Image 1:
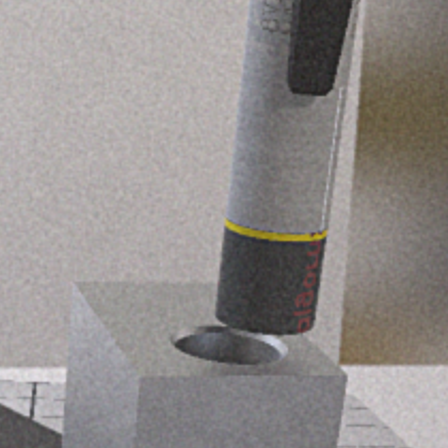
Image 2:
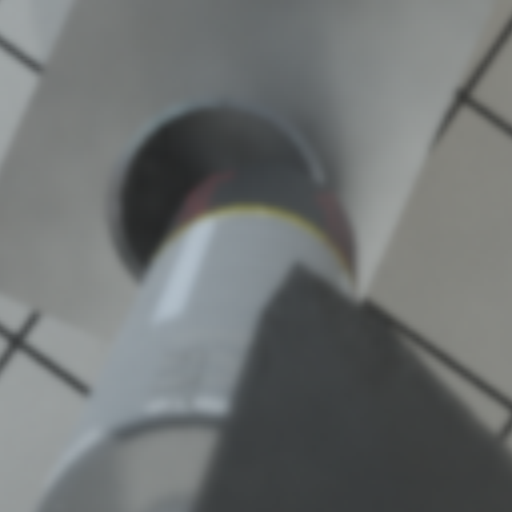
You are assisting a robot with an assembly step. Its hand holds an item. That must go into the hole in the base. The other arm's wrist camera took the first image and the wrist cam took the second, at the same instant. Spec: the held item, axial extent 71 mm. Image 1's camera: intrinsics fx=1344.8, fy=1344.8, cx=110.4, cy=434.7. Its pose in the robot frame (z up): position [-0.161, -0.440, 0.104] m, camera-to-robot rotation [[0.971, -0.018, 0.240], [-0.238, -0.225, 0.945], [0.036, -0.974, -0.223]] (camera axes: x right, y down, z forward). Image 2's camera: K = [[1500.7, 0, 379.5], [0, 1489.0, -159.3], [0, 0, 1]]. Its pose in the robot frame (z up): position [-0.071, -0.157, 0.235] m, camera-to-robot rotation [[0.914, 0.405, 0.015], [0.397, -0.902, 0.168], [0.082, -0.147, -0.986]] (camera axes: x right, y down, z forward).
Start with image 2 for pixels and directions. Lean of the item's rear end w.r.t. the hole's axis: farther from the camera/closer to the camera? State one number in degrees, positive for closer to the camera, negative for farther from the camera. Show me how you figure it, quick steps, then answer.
If it were straight, the item would be seen about 17° from end-on
It's seen about 17° from end-on
Its rear end leans 17 - 17 = 0°
So: 0

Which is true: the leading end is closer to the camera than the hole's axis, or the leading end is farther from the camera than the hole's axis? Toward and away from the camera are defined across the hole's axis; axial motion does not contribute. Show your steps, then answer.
Image 2: leading end at (262, 257), hole at (216, 206)
Image 1: leading end at (264, 320), hole at (228, 344)
Let g be the gap along the axis, d the offset away from image 2's camera, and s the offset to the right in image 2
s ≈ 6.4 mm
In image 2 it looks 3.3 mm out along the axis: 0.26 g + 0.96 d - 0.07 s = 3.3
In image 1 it looks 5.7 mm out along the axis: 0.95 g - 0.28 d + 0.14 s = 5.7
Solving: g = 5.7 mm, d = 2.3 mm
So: Farther
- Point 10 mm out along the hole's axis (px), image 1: (234, 298)
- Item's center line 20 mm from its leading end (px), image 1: (275, 227)
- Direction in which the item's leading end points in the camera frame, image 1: [-0.08, 0.92, 0.38]
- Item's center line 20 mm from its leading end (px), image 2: (248, 316)
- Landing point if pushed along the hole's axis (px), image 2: (265, 242)
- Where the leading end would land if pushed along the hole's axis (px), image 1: (260, 346)

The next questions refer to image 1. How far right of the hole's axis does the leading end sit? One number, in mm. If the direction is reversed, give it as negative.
6.8

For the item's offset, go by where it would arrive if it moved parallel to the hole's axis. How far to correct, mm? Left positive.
6.8 mm
